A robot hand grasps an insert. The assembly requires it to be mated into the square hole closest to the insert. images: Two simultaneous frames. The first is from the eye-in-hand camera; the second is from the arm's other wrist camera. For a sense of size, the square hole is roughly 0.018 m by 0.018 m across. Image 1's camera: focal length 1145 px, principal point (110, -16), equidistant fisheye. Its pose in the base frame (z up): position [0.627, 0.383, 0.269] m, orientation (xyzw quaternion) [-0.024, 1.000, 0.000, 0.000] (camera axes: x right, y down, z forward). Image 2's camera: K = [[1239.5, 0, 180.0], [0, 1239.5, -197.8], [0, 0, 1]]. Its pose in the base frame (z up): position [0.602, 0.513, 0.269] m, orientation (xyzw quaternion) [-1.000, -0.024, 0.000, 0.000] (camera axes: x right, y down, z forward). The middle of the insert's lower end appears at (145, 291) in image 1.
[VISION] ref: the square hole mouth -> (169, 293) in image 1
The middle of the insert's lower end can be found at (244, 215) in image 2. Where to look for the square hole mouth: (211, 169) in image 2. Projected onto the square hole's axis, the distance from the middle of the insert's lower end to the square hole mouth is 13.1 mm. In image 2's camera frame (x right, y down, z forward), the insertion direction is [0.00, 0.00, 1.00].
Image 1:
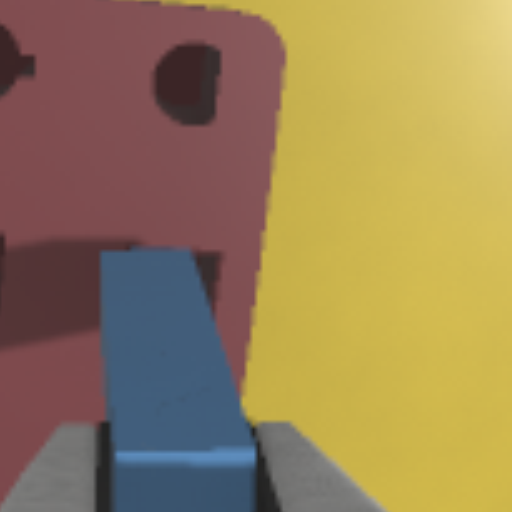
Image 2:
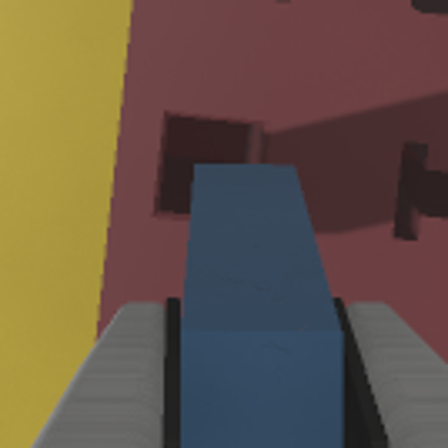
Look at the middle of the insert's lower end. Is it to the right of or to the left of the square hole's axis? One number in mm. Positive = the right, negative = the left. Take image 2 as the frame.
+4.9
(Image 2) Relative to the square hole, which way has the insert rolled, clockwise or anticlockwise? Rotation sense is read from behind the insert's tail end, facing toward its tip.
Anticlockwise
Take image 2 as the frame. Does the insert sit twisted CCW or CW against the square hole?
It sits twisted 6.2° CCW.
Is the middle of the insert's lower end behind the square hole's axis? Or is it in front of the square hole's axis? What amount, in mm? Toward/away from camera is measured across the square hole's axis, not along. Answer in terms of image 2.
Behind, 4.7 mm
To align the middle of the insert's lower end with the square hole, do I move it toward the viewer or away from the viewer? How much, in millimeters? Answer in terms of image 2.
Toward, 4.7 mm
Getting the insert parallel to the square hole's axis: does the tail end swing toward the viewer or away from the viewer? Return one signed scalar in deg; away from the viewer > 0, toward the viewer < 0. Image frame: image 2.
+4.6
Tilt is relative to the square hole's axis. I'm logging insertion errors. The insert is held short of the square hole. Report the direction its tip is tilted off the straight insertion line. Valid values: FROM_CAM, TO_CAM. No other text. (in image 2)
FROM_CAM
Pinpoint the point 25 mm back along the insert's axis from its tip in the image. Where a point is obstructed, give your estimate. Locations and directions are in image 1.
(153, 340)
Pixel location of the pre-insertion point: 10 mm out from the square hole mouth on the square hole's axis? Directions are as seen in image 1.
(172, 307)
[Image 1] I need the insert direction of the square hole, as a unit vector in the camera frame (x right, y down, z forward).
[0.00, 0.00, 1.00]
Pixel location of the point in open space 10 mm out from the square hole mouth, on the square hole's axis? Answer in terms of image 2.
(213, 186)
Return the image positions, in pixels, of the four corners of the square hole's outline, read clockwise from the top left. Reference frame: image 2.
(168, 116), (265, 126), (254, 223), (157, 213)
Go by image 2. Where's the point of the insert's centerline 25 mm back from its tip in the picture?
(248, 256)
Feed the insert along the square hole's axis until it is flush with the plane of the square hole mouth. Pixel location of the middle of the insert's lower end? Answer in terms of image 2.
(240, 191)
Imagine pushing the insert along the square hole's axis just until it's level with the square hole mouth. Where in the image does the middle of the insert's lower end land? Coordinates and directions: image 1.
(143, 275)
